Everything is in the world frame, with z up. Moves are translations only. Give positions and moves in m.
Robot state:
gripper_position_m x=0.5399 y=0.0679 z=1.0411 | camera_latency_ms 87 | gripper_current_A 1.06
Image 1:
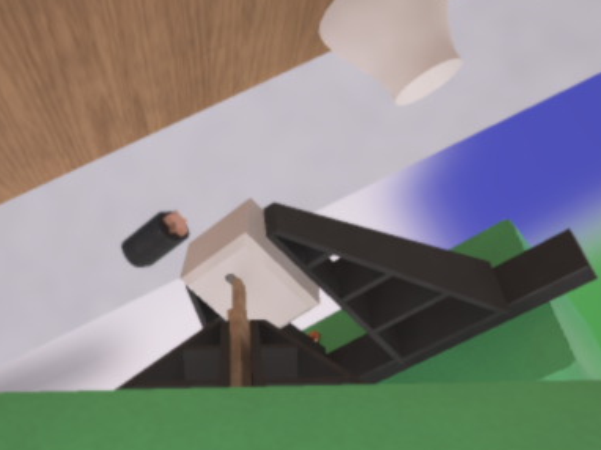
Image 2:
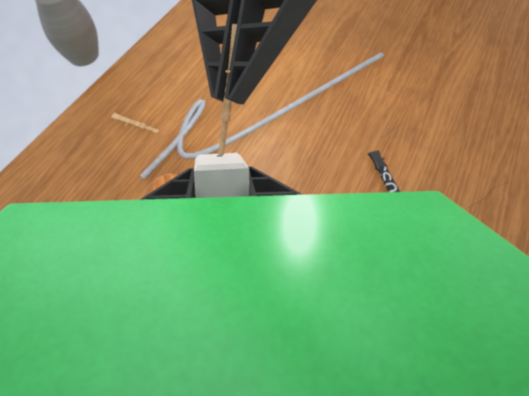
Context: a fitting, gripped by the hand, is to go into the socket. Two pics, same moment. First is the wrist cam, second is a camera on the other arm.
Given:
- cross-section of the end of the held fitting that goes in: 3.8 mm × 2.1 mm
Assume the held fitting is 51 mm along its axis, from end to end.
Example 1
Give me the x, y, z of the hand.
x=0.5399 y=0.0679 z=1.0411
